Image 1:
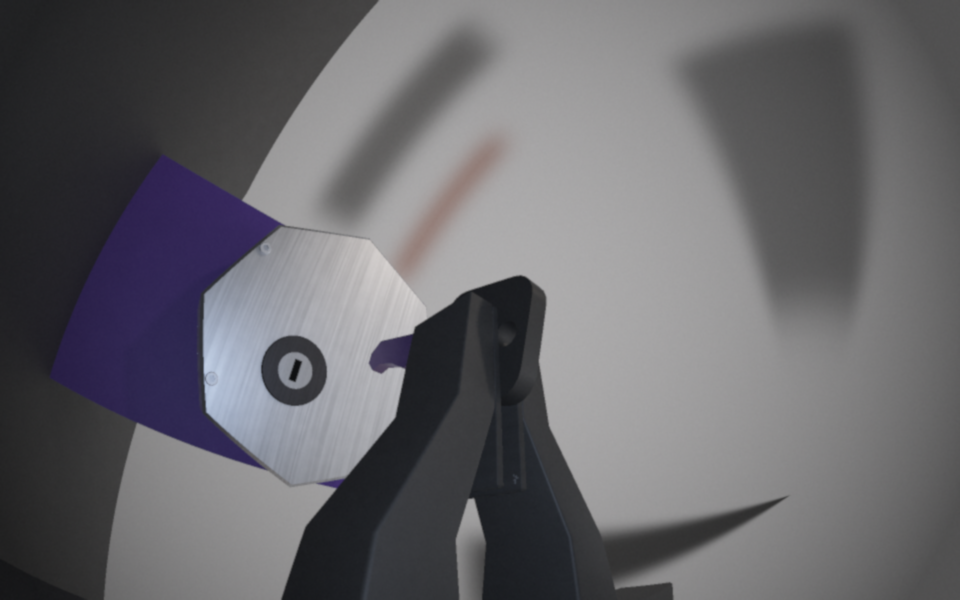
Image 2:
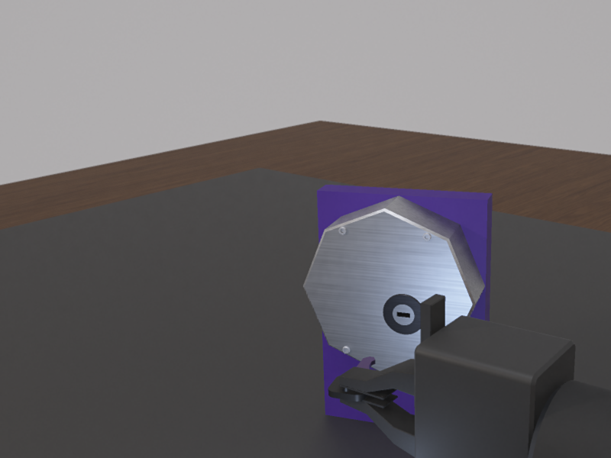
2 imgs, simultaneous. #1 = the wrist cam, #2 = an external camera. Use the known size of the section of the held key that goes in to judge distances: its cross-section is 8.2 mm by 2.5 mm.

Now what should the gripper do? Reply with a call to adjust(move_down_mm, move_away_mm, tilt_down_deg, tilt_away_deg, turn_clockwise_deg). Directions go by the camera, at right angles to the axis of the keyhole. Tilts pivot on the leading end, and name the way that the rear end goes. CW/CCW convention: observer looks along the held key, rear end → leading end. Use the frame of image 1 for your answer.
adjust(0.0, 0.2, 0, 0, 0)
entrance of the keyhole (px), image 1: [295, 370]
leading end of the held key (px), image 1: [374, 360]
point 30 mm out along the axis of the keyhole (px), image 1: [321, 367]
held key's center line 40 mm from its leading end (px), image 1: [499, 340]
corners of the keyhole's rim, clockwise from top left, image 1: [295, 358], [302, 361], [295, 382], [288, 379]
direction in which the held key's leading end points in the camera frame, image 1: [-0.68, 0.18, 0.71]
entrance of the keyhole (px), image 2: [403, 314]
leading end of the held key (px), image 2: [371, 358]
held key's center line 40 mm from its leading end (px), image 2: [348, 390]
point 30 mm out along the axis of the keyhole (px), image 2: [390, 333]
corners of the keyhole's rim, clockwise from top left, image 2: [396, 311], [410, 313], [410, 317], [396, 316]
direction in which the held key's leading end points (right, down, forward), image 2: [0.38, -0.28, 0.88]
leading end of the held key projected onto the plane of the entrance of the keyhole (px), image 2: [403, 315]
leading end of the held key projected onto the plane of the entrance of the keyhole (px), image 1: [295, 370]
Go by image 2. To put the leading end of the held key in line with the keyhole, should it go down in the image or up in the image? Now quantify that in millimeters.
0 mm
